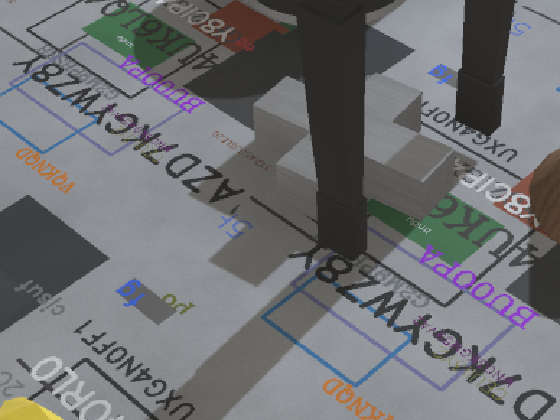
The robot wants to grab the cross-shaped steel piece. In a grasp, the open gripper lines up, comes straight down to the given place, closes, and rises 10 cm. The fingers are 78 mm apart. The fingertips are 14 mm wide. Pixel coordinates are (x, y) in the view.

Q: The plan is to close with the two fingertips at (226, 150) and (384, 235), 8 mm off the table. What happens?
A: It's held firmly, and lifts cleanly.
